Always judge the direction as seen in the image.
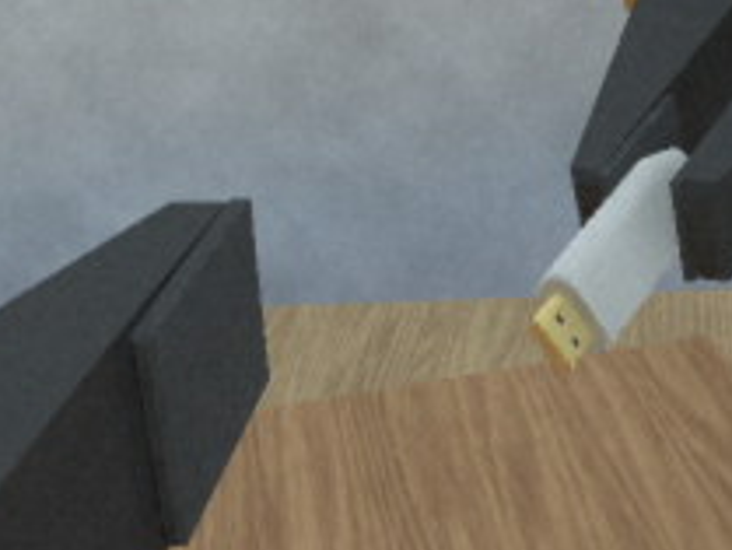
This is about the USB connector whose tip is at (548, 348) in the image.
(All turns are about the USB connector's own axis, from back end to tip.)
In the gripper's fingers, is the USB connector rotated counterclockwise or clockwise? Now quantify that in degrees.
counterclockwise, 27°

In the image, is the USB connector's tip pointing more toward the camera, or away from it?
toward
